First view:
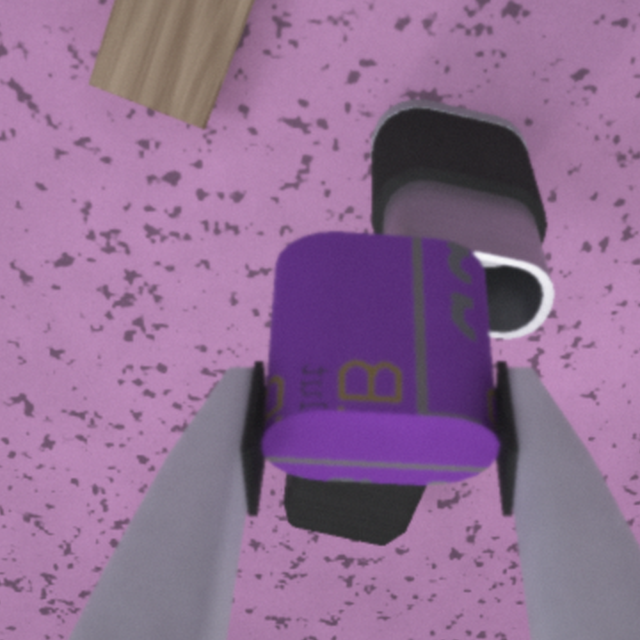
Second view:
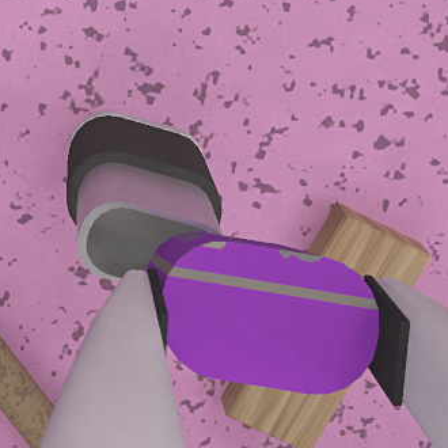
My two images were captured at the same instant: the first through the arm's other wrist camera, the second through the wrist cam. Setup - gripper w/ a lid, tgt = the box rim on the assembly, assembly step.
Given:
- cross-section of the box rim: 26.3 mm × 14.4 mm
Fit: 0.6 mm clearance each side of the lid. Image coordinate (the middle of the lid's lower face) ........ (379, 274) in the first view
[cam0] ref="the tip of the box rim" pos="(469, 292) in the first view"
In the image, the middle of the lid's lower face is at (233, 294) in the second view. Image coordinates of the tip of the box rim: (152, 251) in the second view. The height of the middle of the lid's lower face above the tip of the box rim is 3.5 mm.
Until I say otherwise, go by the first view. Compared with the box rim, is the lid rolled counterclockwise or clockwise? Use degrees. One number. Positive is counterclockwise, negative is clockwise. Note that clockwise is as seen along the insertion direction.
7
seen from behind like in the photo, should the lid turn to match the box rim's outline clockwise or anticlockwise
clockwise
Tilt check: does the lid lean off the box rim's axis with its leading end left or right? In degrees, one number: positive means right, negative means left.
2
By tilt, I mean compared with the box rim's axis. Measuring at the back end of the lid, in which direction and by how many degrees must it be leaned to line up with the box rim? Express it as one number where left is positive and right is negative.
-2°
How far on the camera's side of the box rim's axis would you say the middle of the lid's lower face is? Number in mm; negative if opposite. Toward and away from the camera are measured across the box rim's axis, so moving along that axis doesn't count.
6.8
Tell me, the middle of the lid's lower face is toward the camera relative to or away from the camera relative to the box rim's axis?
toward
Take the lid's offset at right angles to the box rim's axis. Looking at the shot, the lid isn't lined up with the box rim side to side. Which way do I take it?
Right
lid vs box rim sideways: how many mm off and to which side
13.2 mm, left
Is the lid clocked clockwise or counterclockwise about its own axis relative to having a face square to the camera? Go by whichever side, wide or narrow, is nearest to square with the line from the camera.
clockwise
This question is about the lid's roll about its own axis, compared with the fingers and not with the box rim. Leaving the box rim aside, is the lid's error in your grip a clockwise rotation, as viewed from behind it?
Yes
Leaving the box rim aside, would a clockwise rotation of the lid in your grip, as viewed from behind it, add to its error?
Yes
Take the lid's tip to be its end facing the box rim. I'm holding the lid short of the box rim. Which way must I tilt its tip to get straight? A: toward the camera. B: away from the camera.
B
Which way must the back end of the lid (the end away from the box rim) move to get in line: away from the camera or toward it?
Toward it
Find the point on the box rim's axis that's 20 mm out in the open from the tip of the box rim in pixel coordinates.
(480, 373)
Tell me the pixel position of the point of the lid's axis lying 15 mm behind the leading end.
(380, 359)
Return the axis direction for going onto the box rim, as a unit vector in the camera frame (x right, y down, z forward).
[-0.01, -0.53, 0.85]
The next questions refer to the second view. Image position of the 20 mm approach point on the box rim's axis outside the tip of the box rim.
(163, 305)
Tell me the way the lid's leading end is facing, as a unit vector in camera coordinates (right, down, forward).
[-0.02, 0.13, 0.99]
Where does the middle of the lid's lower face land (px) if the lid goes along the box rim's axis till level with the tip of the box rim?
(230, 284)
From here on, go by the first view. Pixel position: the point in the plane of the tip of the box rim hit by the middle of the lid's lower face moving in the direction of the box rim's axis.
(379, 261)
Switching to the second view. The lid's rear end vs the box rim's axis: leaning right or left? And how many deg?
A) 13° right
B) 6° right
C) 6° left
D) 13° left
B
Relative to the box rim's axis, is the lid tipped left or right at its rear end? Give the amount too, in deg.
6° right
